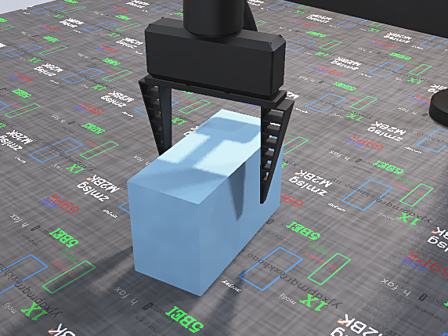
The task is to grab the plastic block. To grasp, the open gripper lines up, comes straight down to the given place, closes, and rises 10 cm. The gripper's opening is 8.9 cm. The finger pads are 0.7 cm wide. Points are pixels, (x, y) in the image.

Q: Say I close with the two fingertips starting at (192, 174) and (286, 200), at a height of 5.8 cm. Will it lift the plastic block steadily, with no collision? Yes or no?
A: No
